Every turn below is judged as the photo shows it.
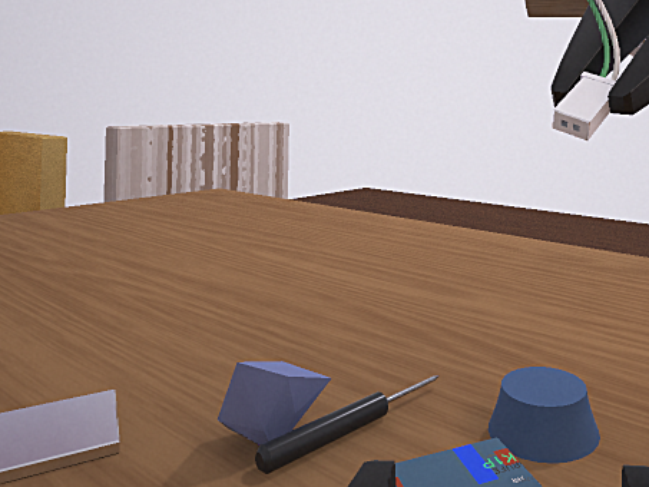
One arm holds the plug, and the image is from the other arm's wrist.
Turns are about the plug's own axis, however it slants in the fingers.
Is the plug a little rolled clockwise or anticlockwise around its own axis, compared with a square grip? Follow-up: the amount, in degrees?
clockwise, 15.1 degrees

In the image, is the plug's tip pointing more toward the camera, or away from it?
toward

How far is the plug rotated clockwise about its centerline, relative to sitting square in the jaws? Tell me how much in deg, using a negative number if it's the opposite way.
15.1
